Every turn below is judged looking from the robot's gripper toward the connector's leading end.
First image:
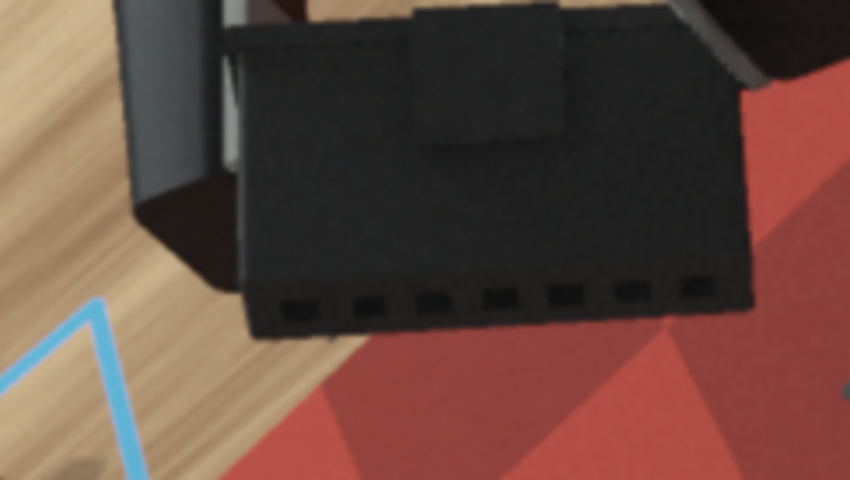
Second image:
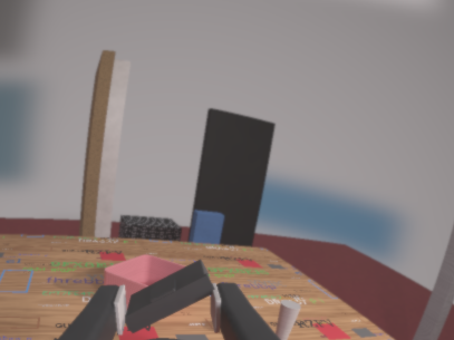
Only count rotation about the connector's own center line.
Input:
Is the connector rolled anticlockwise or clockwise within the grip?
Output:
Anticlockwise
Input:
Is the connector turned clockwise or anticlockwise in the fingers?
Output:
Anticlockwise
